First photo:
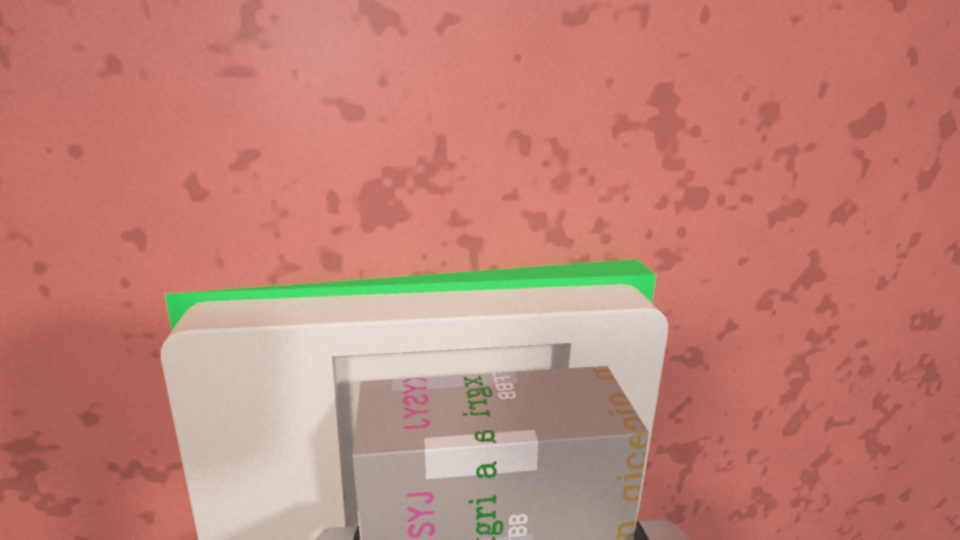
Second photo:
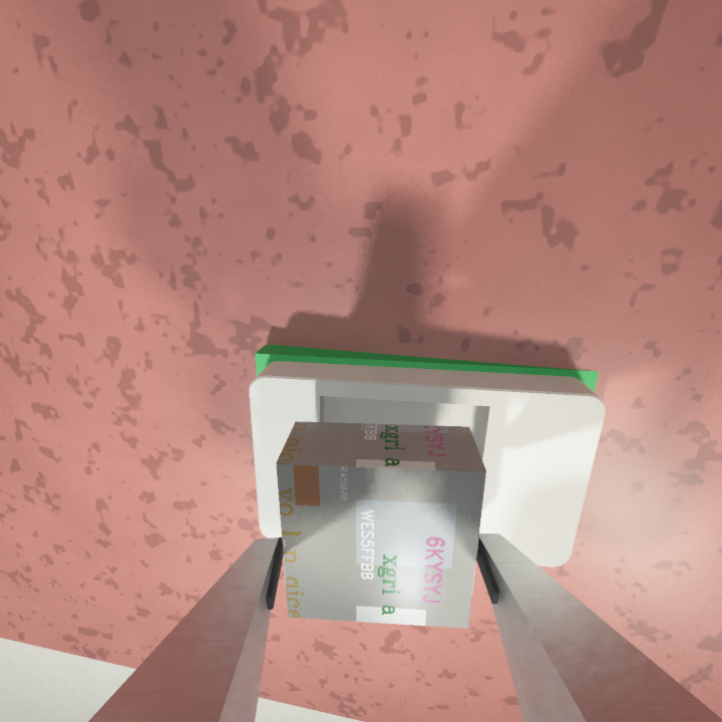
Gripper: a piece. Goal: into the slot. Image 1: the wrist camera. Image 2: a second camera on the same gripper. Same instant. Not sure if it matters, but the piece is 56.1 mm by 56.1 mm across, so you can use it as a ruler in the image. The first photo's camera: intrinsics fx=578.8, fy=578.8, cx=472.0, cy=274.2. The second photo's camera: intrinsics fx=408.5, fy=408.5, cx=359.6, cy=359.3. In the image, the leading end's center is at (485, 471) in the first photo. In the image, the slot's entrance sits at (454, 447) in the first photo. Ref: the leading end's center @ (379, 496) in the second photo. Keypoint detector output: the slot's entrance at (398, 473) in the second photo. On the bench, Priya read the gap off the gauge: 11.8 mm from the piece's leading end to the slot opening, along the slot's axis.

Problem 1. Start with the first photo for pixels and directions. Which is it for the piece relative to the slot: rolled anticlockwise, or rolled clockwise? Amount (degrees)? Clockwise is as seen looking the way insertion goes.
1.3° anticlockwise
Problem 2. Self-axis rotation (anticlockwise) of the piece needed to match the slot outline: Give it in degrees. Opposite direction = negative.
-1.3
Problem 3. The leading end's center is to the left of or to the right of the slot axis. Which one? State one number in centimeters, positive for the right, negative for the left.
0.7
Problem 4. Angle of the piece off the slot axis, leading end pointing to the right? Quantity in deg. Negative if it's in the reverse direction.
2.0
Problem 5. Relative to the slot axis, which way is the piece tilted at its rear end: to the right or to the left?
Left
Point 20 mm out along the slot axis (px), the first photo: (464, 503)
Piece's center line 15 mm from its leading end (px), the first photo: (494, 518)
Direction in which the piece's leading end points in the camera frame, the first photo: [-0.11, -0.38, 0.92]
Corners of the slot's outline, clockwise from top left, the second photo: (319, 395), (490, 406), (471, 543), (321, 530)
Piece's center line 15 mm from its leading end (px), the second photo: (378, 527)
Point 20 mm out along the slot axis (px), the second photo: (398, 509)
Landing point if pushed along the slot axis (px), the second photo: (381, 476)
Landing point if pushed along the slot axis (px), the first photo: (477, 440)
